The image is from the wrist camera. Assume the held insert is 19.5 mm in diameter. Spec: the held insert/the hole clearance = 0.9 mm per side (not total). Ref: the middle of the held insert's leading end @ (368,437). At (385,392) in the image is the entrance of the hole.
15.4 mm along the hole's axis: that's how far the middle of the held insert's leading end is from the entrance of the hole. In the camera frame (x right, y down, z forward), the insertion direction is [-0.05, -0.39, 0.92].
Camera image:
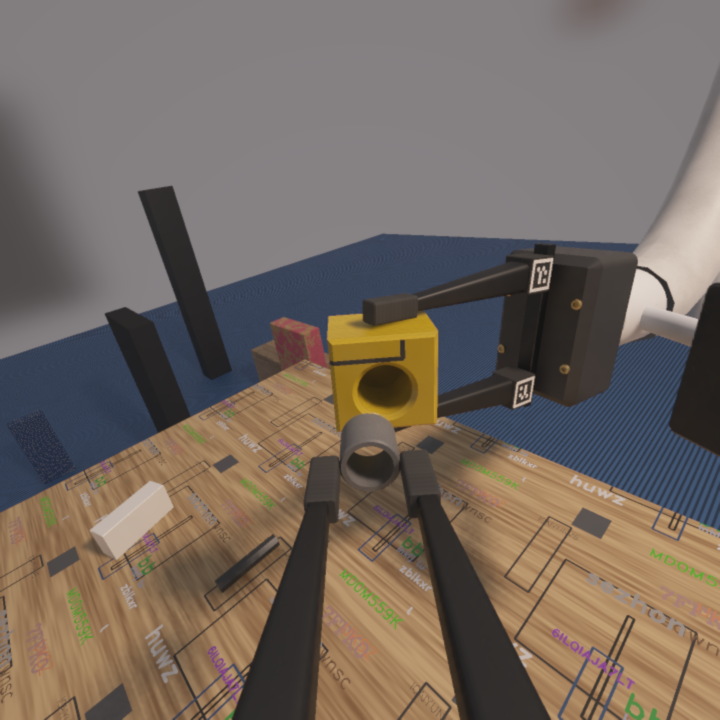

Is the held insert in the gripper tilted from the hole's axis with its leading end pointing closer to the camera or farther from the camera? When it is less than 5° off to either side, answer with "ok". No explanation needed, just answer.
ok

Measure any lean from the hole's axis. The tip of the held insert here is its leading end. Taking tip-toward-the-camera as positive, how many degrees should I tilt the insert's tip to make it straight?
3 degrees

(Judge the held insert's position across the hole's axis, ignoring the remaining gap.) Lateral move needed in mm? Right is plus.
9 mm

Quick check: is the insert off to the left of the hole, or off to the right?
It's off to the left.

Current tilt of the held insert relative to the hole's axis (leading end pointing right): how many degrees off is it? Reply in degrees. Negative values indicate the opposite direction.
2

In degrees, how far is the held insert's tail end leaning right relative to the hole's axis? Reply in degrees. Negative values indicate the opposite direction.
-2

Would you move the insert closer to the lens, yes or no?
Yes

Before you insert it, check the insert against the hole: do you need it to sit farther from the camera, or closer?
Closer

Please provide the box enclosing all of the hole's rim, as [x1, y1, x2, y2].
[357, 367, 412, 416]

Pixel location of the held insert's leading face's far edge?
(372,460)

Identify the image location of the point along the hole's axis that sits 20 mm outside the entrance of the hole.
(391,419)

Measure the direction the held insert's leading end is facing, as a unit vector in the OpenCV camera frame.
[-0.02, -0.34, 0.94]

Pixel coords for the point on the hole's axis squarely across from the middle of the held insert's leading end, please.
(390,412)

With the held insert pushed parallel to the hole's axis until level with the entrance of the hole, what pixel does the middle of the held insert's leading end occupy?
(365,415)

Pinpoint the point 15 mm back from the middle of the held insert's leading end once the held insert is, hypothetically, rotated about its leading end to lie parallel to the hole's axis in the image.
(371,463)
